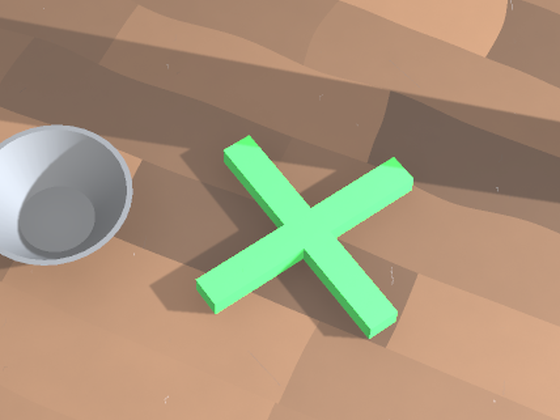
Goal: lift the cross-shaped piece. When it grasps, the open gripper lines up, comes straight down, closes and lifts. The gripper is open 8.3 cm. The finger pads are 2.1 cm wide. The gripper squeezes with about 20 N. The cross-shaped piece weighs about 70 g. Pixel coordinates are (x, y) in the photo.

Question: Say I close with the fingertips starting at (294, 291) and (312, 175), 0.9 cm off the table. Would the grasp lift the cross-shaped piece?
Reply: Yes
